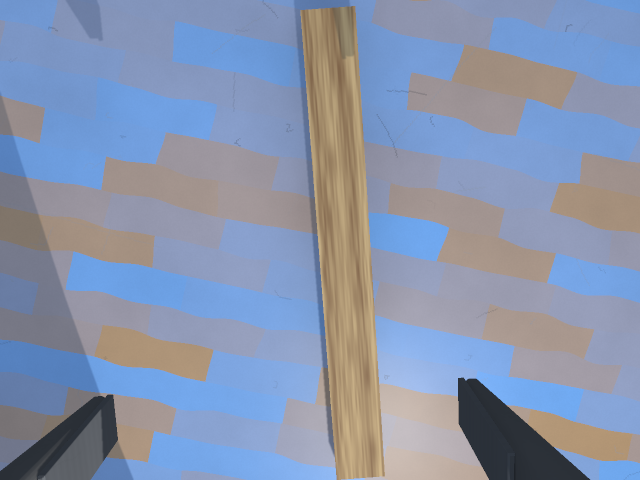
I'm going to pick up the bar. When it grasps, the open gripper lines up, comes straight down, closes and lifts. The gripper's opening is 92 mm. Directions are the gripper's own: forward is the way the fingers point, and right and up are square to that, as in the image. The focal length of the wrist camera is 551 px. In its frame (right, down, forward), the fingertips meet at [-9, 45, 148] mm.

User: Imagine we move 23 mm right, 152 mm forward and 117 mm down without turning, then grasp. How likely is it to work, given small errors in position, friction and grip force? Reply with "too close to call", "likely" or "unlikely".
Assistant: too close to call

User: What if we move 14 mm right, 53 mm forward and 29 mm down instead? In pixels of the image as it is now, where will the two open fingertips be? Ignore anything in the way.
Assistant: [210, 422] and [457, 410]
